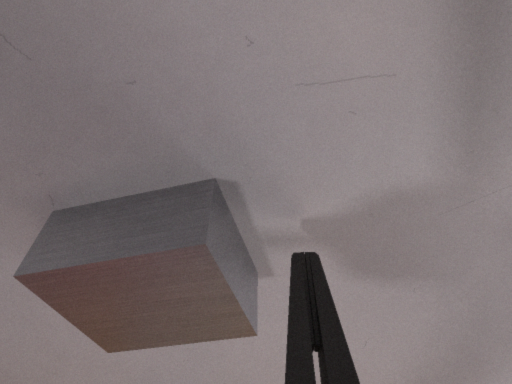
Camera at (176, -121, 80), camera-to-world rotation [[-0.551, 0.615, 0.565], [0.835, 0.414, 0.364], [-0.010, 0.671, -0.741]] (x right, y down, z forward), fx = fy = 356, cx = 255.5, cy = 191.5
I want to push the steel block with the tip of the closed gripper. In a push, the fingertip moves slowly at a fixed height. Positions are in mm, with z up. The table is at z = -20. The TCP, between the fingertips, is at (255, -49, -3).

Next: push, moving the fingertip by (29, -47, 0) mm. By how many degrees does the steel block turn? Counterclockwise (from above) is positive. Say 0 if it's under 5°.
22

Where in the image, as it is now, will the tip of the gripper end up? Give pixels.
(153, 251)

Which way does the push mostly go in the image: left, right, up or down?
left

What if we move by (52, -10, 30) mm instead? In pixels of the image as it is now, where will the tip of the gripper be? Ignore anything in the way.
(205, 379)

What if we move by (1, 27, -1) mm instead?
(355, 279)

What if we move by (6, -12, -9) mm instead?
(269, 233)

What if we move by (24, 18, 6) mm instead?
(303, 312)

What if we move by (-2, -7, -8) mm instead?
(290, 229)
